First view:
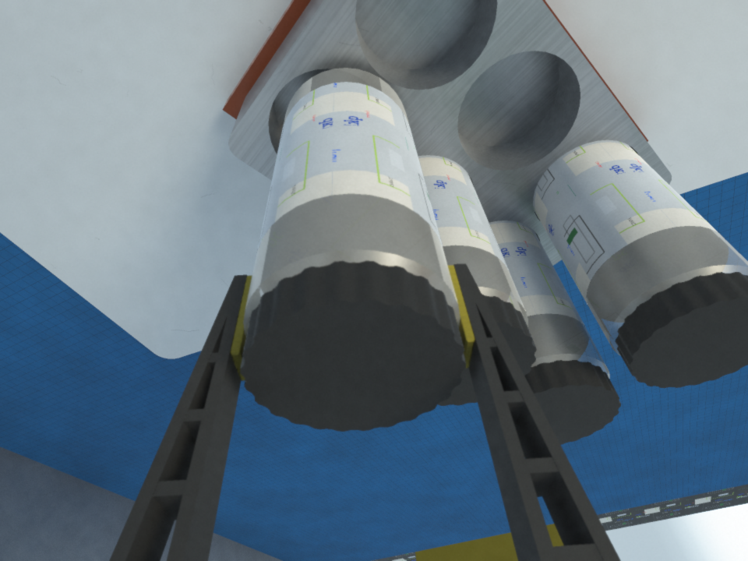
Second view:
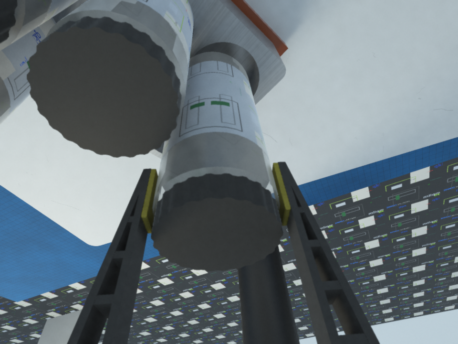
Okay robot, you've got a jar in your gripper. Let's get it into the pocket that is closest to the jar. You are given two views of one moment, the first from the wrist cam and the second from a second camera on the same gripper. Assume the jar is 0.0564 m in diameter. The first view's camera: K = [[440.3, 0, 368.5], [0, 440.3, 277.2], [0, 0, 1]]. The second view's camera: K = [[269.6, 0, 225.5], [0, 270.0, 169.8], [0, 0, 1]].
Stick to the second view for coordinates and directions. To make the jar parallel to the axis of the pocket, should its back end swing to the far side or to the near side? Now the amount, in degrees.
0°
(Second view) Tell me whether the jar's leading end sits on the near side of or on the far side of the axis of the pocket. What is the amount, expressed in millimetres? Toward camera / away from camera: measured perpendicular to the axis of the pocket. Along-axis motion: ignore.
2.9 mm to the far side
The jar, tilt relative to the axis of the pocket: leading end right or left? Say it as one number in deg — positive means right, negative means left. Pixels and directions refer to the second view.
0
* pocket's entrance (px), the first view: (329, 132)
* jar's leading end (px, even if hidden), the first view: (346, 130)
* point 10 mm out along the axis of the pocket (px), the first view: (329, 141)
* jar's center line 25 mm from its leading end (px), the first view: (347, 156)
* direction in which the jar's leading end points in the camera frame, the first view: [-0.05, -0.68, 0.73]
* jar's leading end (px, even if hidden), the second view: (212, 88)
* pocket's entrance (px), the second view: (222, 80)
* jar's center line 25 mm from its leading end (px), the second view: (213, 104)
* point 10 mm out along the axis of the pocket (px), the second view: (223, 86)
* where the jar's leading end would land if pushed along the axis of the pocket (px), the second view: (212, 84)
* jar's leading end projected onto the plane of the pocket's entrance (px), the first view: (346, 125)
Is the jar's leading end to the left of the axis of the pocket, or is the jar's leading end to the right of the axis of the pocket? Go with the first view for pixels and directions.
right
